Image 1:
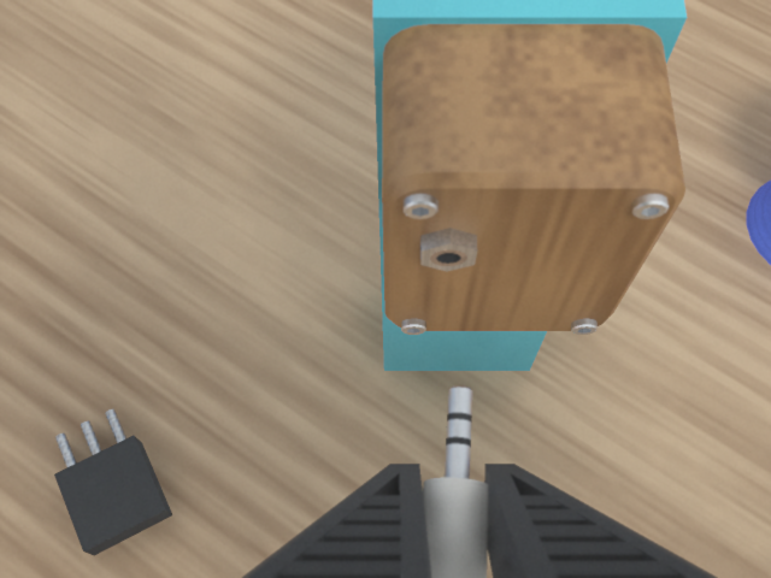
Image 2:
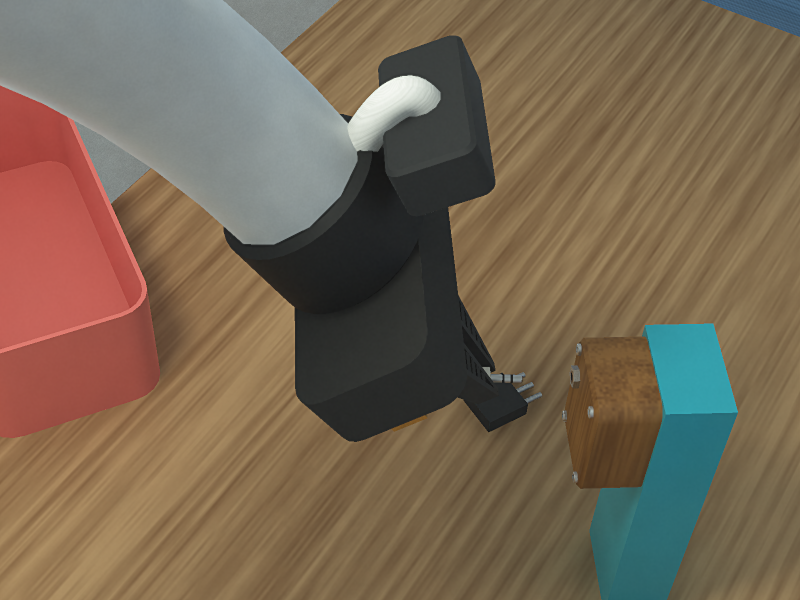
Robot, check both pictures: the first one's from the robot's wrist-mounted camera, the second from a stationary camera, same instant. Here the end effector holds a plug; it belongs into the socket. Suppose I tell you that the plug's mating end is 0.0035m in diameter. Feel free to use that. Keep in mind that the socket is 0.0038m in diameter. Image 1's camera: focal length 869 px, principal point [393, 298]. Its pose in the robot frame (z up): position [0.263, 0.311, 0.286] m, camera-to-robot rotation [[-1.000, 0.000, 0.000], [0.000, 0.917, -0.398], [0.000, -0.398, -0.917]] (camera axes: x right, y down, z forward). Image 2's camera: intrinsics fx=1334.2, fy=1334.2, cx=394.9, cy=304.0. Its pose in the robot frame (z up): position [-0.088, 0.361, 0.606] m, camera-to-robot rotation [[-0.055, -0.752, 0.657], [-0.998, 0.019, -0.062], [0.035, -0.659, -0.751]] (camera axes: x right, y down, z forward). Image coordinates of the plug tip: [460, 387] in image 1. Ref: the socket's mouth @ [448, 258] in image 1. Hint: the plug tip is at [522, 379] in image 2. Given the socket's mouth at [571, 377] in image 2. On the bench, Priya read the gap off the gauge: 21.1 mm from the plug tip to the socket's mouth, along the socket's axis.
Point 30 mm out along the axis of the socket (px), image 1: [454, 449]
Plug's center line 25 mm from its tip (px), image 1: [452, 567]
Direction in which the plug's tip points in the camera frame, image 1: [0.07, -0.92, 0.40]
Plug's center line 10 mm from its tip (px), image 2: [498, 378]
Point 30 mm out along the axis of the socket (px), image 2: [501, 378]
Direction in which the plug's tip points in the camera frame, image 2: [1.00, 0.04, 0.01]
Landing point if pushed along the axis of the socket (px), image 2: [572, 378]
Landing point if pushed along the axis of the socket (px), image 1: [456, 255]

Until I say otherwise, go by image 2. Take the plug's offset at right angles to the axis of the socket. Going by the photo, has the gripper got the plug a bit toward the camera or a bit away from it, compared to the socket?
A bit toward the camera, 1.3 mm.

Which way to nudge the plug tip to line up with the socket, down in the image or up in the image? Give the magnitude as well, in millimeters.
Up, 0.5 mm

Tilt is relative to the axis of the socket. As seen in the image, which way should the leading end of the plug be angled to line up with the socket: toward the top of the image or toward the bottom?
top

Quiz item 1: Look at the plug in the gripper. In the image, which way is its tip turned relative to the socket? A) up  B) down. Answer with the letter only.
B
